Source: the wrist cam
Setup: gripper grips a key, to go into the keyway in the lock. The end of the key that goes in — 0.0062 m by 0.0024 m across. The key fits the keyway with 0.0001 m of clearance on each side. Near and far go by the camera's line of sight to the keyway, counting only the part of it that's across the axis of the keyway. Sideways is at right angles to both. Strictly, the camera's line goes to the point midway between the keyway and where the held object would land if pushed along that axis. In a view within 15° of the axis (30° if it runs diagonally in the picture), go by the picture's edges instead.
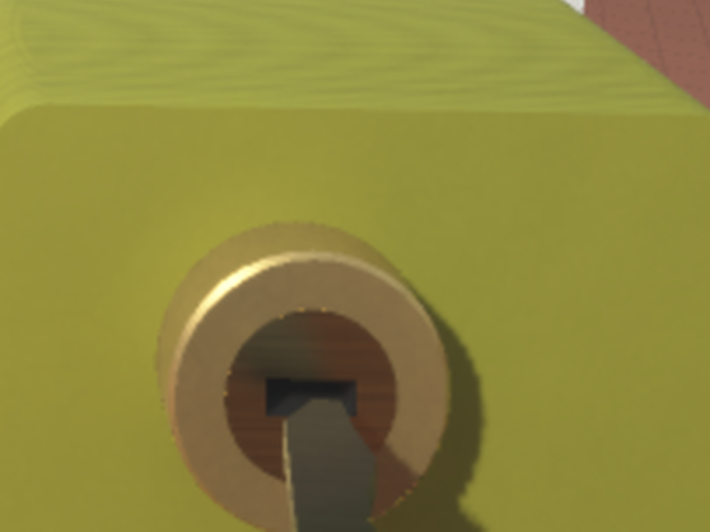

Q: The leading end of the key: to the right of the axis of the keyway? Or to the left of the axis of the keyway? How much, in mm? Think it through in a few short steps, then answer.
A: Tip at (327, 417), keyway at (311, 397)
Gap along the axis ≈ 1.9 mm
Pushed straight in, it lands at (319, 401)
Its miss has a component of 6.0 px right
Scale that way ≈ 14.39 px/mm
Offset = 6.0 / 14.39 = 0.4 mm
Answer: right, 0.4 mm
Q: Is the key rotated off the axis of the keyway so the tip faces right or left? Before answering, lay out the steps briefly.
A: Tip at (327, 417)
10 mm back along its center line: (341, 509)
If it were straight, that would be at (372, 509)
The difference has a component of 27.2 px left
At about 16.07 px/mm, that's 27.2 / 16.07 = 1.7 mm
Its tail end leans asin(1.7 / 10) = 10° that way, so its tip points right
Answer: right
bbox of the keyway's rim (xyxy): [264, 378, 357, 416]
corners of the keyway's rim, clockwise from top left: (265, 378), (357, 379), (355, 416), (264, 415)
